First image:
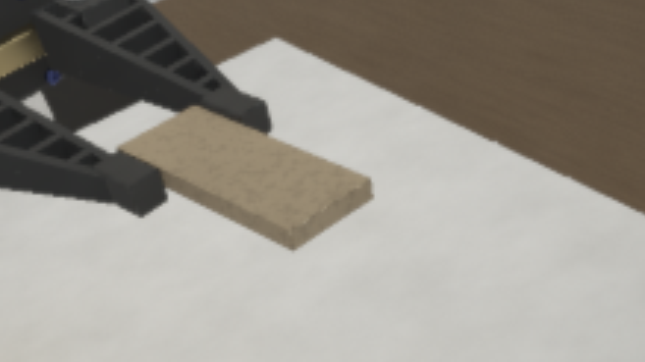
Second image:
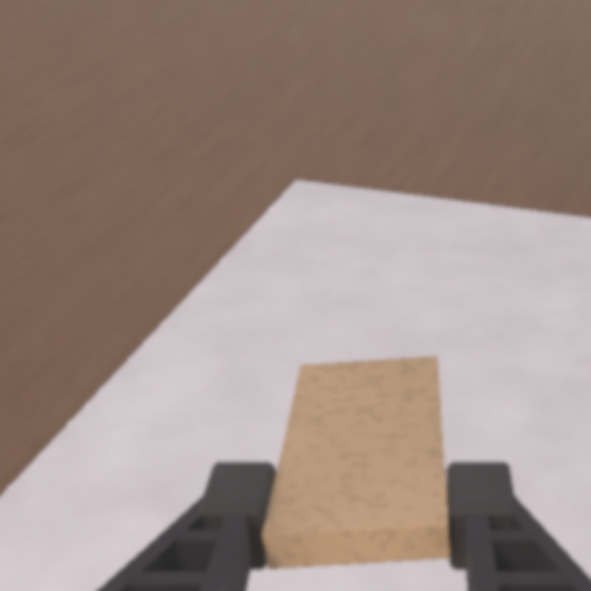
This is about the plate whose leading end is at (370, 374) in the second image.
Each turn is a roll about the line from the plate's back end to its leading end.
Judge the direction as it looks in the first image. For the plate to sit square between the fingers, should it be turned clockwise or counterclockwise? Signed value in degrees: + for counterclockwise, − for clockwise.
4
